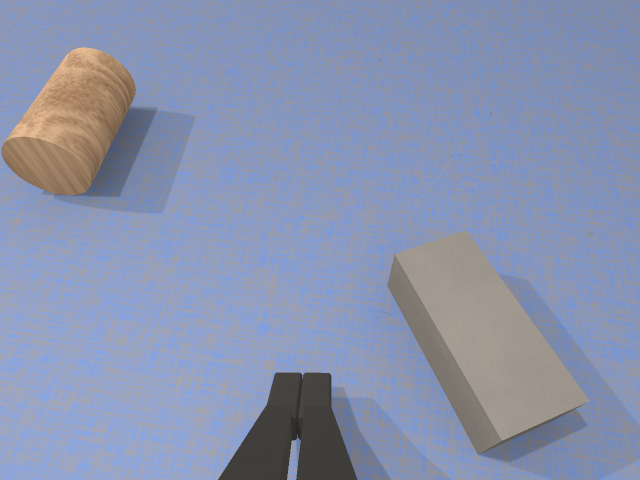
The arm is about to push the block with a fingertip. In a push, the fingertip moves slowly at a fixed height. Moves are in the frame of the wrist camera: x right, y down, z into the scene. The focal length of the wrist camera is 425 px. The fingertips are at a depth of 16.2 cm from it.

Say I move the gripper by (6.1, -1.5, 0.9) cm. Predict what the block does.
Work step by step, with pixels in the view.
The push goes from (302, 383) to (456, 339).
In the view, it goes mostly right.
The center of mass is at (471, 333).
The push's line passes through the center of mass.
Pushing right, through the center of mass, slides it with almost no turn.
Answer: It slides along with almost no turn.
